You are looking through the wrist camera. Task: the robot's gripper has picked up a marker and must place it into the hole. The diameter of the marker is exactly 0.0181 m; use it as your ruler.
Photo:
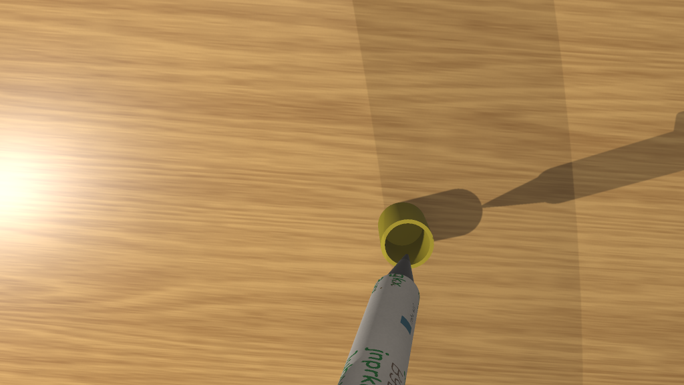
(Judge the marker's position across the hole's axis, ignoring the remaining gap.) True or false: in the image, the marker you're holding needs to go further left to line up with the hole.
False

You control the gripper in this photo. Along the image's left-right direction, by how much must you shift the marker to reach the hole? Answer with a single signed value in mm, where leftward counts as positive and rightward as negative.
-2 mm

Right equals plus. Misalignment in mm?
-2 mm

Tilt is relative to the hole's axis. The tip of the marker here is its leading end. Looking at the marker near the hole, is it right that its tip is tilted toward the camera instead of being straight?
No

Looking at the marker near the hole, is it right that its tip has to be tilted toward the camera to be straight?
Yes

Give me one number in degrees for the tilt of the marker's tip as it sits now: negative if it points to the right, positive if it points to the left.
-11°

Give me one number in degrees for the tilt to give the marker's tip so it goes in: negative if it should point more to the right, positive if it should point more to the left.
+11°
